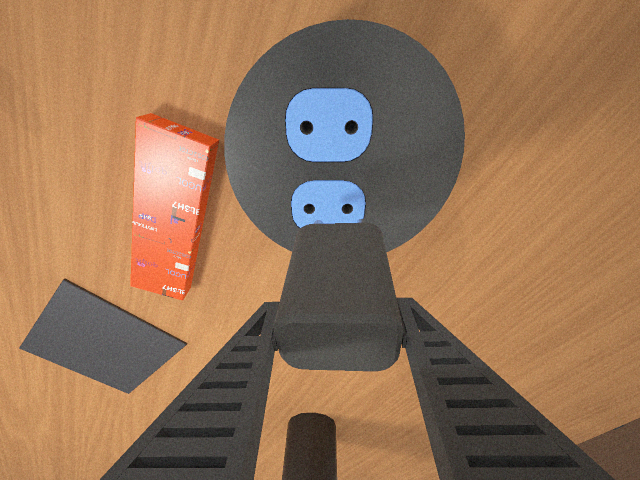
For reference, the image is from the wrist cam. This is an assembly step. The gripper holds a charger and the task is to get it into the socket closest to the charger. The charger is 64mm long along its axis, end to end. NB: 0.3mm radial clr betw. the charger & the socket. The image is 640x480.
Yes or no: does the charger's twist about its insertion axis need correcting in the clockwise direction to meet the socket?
Yes
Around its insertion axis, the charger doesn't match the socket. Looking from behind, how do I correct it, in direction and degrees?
Clockwise by 3°
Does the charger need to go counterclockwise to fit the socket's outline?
No
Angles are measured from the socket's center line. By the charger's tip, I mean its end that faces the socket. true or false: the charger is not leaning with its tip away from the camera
true
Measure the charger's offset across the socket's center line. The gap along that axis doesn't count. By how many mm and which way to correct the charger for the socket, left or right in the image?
5.1 mm left
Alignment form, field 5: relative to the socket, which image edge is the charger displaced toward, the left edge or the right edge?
Right edge
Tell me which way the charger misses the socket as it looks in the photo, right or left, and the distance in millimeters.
Right, 5.1 millimeters
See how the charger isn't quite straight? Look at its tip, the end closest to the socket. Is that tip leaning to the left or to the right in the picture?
Right
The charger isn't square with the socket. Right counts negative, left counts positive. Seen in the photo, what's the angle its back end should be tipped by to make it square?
-3°
